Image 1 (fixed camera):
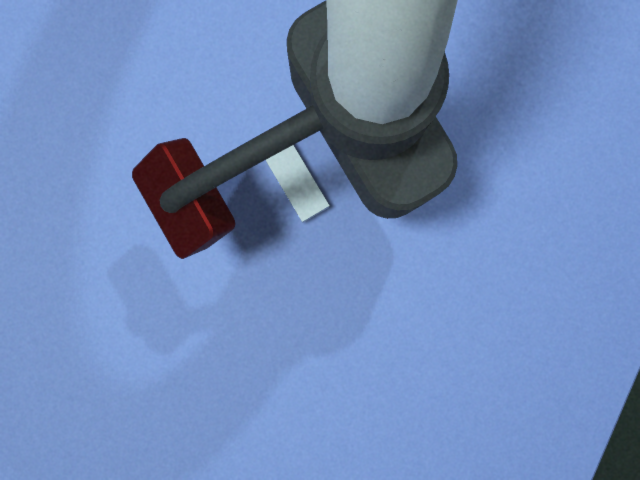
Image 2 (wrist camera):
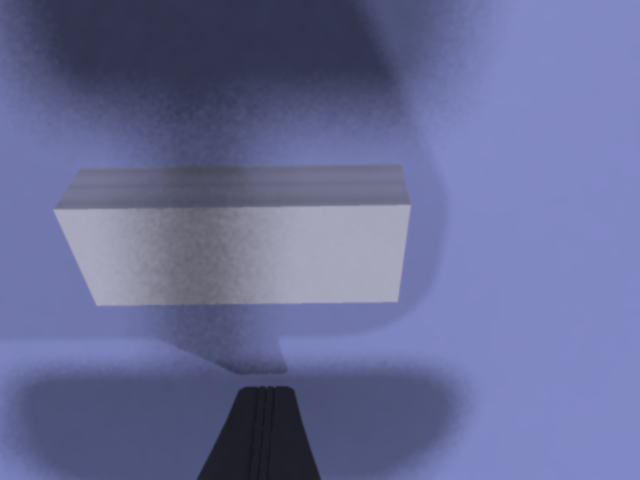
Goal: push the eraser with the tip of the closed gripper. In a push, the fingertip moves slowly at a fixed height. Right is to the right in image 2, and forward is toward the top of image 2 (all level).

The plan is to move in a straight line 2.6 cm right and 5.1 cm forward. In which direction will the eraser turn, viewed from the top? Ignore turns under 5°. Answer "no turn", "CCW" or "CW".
CCW

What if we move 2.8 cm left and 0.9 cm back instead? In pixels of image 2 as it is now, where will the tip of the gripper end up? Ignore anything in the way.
[170, 409]
